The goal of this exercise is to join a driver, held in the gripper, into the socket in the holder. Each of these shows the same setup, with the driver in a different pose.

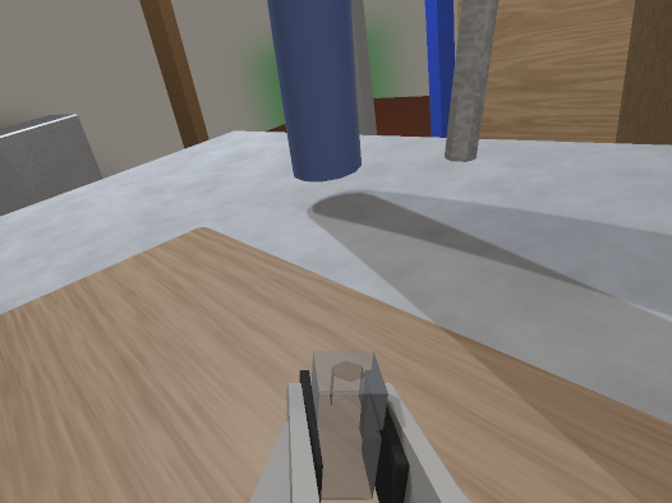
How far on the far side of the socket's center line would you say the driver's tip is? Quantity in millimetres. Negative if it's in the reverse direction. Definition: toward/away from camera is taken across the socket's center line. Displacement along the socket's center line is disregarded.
26.5
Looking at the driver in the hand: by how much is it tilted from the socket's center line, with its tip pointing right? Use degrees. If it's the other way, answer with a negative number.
3.0
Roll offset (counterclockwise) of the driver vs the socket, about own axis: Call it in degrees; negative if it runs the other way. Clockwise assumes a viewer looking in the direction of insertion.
4.3

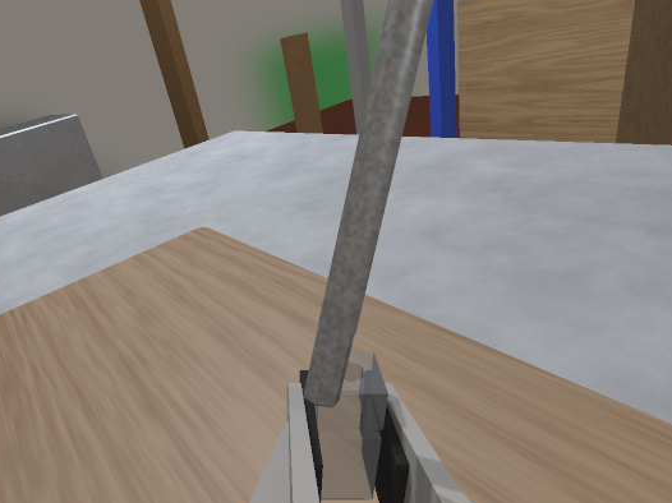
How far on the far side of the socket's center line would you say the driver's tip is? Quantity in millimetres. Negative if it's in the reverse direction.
-10.0
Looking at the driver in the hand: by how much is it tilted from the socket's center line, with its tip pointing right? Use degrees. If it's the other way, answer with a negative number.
-7.8

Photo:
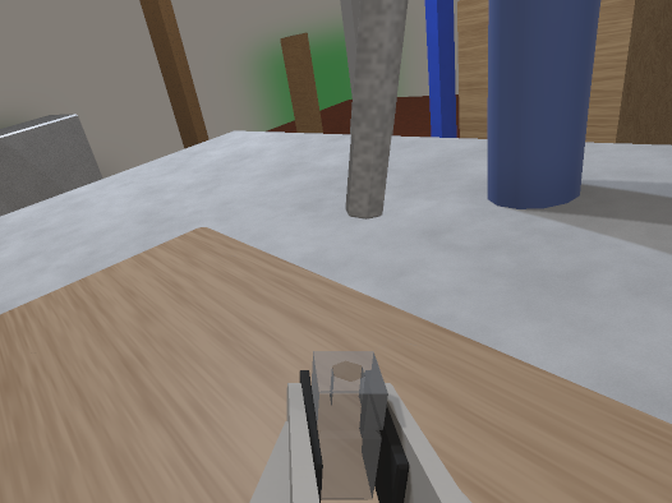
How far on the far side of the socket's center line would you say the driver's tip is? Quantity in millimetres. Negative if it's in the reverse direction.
0.0
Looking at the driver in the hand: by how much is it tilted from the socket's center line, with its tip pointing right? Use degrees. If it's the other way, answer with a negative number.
0.0
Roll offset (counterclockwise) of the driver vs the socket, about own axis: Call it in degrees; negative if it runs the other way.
0.0

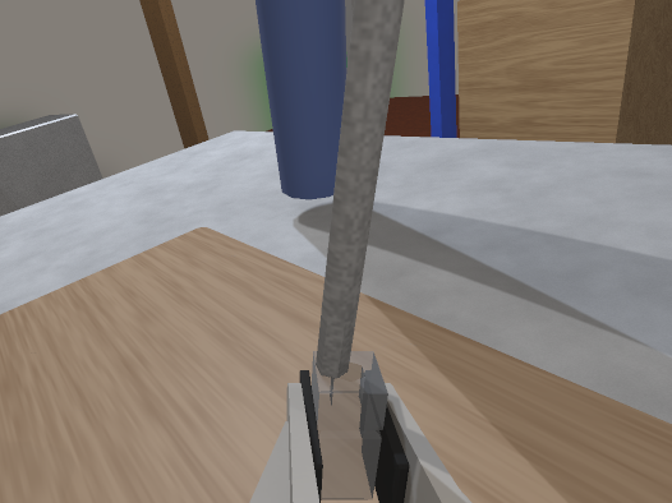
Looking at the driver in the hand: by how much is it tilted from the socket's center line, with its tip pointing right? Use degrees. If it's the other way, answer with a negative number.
-2.4
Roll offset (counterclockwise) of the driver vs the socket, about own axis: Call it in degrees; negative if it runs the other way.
13.0

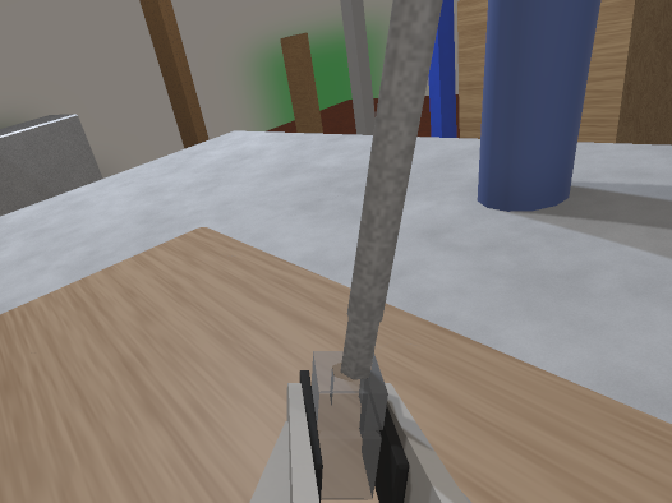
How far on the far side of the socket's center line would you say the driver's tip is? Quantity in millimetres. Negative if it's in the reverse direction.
-0.2
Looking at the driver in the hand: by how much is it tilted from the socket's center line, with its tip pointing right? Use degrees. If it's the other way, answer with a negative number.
-2.8
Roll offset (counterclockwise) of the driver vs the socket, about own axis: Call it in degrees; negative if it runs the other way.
-15.5

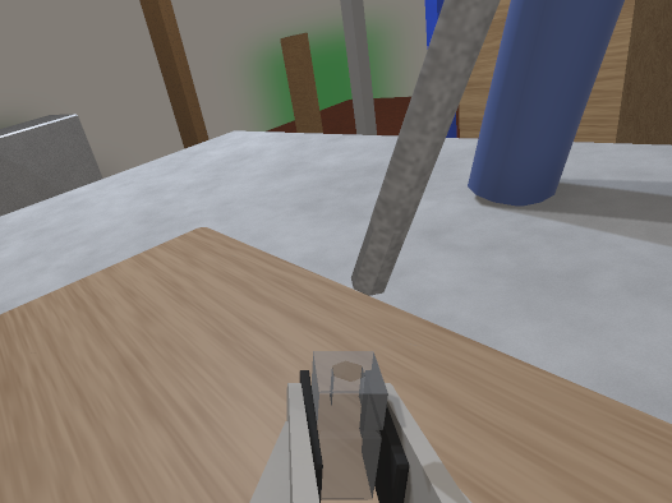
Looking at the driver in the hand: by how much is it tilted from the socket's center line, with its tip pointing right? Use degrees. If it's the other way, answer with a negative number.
-11.7
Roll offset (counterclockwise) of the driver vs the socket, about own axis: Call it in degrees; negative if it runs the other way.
0.0

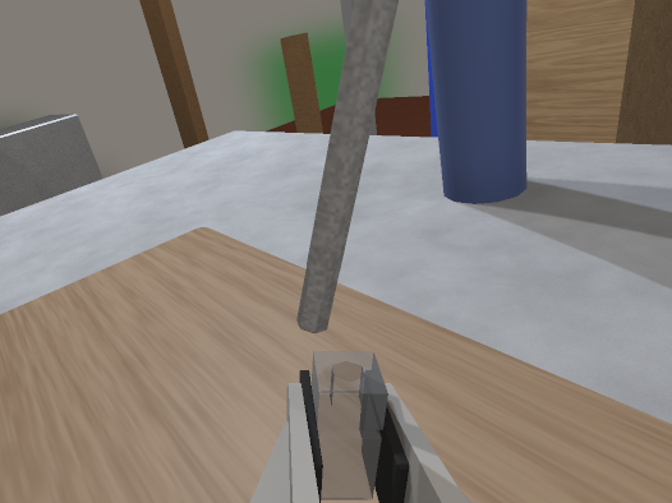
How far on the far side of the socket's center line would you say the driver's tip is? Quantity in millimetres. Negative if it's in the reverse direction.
3.0
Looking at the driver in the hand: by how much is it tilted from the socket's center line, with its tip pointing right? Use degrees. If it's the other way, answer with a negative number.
-7.3
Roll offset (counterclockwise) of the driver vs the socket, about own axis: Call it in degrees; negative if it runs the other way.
7.8

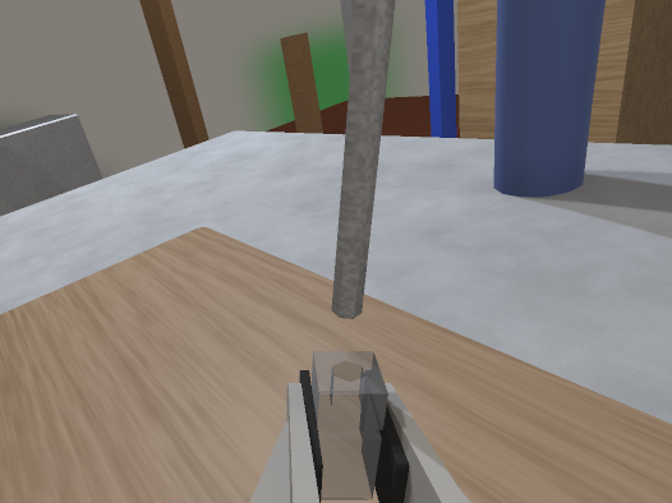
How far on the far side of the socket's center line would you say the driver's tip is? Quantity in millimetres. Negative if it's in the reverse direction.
9.2
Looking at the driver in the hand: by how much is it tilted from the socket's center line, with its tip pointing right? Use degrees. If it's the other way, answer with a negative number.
-0.3
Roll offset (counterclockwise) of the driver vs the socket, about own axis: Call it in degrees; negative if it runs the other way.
21.4
